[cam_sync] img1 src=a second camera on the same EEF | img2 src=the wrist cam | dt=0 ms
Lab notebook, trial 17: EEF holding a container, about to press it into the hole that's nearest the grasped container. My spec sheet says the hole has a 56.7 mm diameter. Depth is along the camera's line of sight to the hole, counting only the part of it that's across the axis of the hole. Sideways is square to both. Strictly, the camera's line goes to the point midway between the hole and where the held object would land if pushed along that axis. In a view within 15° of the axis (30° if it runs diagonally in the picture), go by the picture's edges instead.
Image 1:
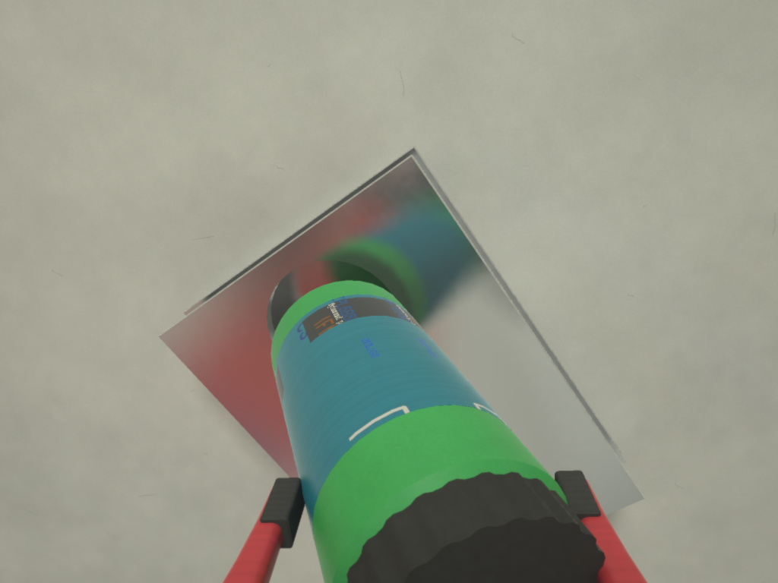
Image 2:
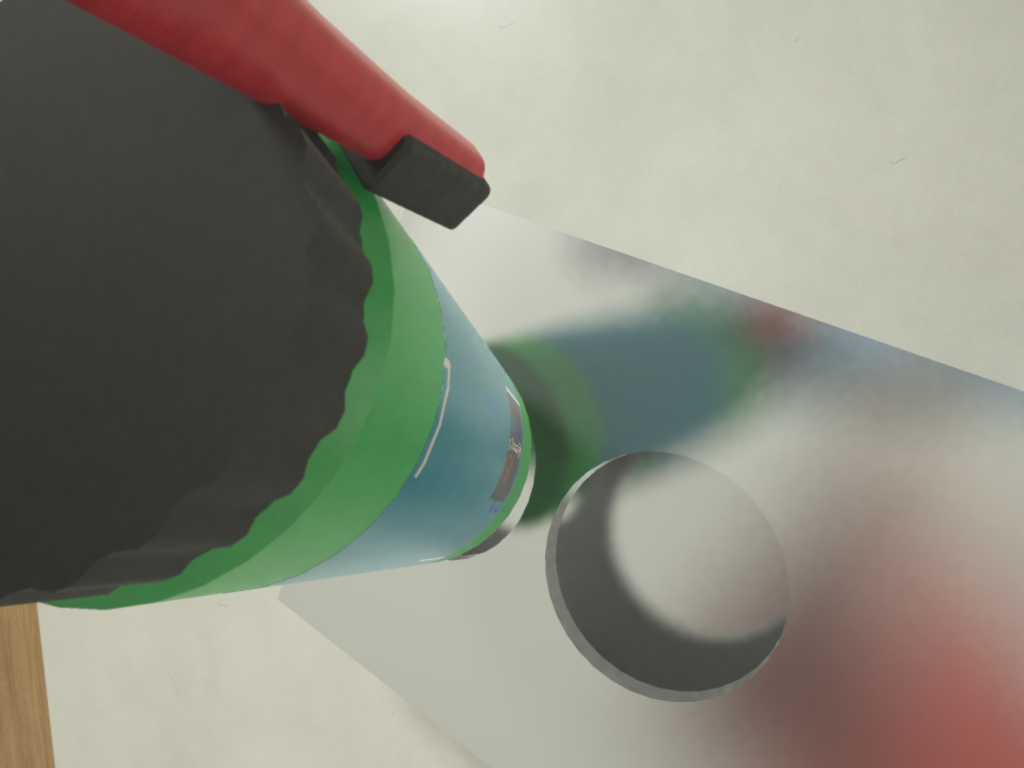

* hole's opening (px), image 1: (333, 324)
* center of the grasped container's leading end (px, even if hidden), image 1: (342, 345)
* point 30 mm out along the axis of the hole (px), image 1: (319, 360)
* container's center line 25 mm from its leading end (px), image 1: (359, 378)
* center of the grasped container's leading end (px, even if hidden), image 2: (420, 447)
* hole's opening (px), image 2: (441, 454)
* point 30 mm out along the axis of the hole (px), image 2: (368, 465)
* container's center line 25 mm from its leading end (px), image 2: (387, 433)
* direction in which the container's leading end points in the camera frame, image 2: [0.15, 0.21, 0.97]
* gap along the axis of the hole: 17.6 mm
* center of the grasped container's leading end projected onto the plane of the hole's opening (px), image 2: (459, 442)
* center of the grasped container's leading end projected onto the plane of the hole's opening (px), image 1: (349, 325)
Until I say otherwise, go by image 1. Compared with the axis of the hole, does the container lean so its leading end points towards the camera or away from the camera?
away
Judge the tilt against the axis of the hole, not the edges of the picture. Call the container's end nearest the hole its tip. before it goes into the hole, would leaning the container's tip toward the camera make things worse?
no
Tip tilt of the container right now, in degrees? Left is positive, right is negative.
+21°
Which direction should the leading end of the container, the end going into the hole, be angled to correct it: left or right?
right
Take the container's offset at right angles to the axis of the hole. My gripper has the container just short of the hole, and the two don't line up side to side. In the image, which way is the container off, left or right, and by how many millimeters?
Right, 6.4 mm
